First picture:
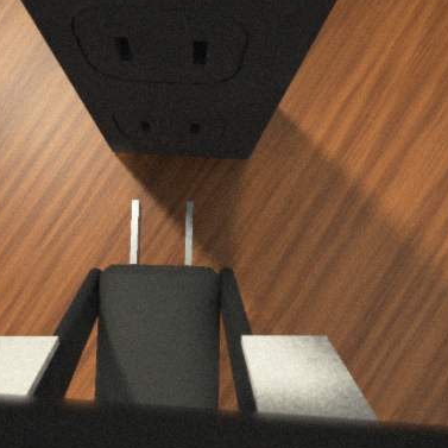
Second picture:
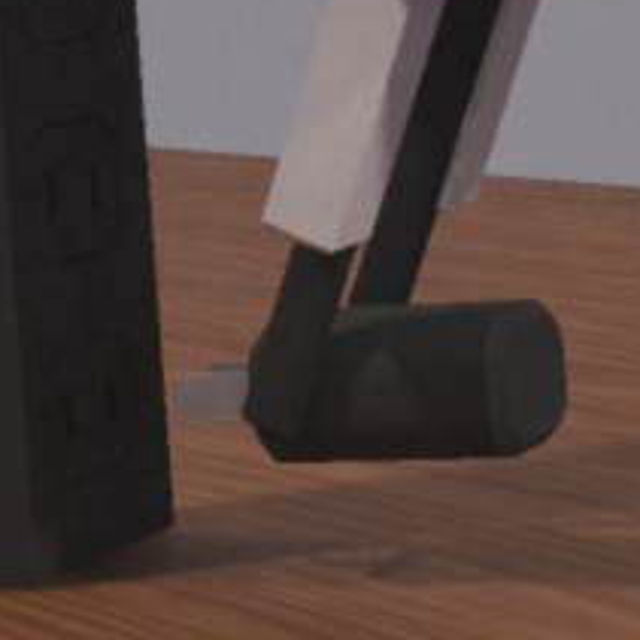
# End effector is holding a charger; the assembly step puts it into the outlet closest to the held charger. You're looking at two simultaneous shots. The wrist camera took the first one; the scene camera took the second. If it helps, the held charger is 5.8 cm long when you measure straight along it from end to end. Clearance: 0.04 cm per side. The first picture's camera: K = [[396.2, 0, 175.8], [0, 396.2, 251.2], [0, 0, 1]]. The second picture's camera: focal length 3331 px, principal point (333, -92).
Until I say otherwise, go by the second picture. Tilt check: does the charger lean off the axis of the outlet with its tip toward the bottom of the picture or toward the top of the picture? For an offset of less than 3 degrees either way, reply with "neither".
neither
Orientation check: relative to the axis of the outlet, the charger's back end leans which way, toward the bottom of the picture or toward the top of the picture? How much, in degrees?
Up, 2 degrees
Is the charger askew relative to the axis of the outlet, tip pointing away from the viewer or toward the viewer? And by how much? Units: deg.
Toward, 2 degrees
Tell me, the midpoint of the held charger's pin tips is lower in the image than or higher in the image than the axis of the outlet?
Higher
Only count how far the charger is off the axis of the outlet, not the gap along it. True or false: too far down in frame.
False
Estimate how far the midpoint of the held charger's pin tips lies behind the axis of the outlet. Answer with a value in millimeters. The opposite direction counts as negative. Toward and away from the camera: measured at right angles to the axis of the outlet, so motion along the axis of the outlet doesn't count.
-0.8
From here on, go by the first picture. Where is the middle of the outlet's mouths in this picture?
(169, 127)
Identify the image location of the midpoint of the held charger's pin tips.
(163, 202)
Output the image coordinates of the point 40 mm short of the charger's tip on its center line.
(158, 371)
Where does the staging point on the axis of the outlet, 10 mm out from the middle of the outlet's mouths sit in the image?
(167, 166)
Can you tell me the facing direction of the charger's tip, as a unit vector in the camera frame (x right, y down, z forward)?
[0.03, -1.00, 0.09]
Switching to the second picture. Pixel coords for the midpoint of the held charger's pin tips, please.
(194, 388)
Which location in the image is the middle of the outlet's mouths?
(89, 407)
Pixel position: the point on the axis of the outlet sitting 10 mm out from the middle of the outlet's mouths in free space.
(143, 407)
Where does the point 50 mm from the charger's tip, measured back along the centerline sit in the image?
(488, 378)
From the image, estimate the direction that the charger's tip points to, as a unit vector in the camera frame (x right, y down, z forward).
[-0.90, 0.09, 0.43]
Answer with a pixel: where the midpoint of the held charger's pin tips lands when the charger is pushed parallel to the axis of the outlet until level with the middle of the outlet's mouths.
(87, 387)
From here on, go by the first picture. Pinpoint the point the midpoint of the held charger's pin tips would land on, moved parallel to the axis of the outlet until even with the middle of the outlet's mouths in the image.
(168, 122)
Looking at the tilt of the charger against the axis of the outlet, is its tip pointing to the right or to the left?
Left
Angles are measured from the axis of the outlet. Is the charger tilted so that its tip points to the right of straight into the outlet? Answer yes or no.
no
